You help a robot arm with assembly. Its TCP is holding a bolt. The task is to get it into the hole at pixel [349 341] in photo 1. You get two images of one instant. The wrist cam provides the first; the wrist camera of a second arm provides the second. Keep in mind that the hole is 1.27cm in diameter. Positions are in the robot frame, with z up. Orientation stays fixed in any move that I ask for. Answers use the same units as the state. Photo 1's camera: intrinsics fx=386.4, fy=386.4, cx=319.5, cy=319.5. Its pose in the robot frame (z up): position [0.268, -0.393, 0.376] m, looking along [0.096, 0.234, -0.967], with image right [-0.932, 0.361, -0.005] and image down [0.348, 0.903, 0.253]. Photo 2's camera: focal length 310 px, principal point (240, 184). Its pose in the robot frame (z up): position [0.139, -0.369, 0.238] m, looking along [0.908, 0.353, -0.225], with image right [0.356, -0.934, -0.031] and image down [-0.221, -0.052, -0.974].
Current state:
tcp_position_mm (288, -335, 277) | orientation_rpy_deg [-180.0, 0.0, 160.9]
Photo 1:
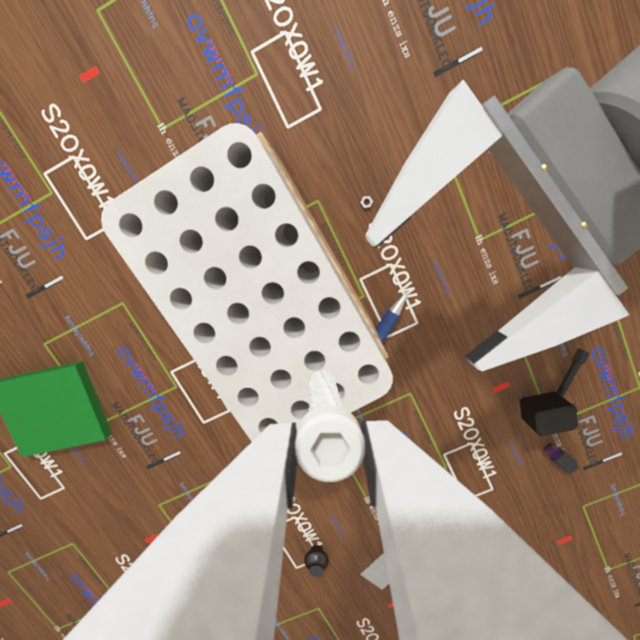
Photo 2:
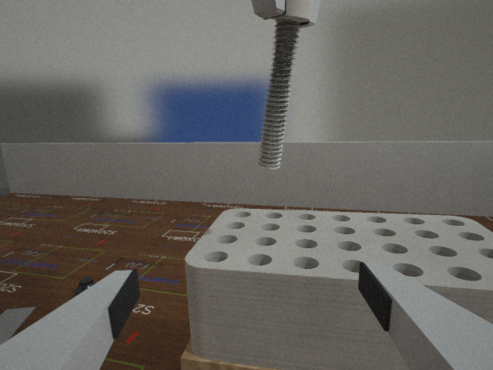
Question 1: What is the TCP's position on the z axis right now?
277
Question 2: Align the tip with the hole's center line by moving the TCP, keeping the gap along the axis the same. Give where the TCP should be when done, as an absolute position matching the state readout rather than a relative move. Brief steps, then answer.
Now at (288, -335, 277)
Move by (-16, 1, 0)
x: 288 - 16 = 272
y: -335 + 1 = -334
z: 277 + 0 = 277
=> (272, -334, 277)
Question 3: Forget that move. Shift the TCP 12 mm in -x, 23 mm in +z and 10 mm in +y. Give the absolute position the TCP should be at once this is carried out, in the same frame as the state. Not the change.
(276, -325, 300)
